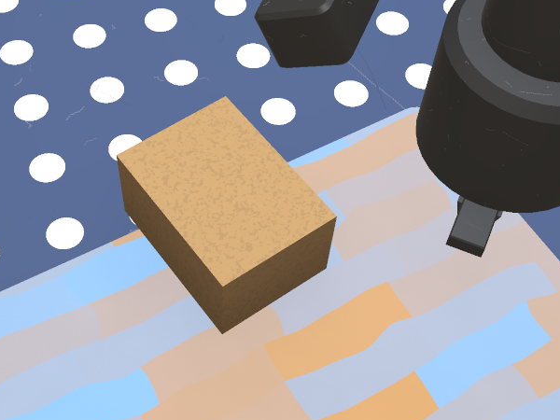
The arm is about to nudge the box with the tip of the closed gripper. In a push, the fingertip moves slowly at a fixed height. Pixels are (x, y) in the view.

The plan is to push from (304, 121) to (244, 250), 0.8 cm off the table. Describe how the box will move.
It slides, and turns clockwise by about 30° (seen from above).
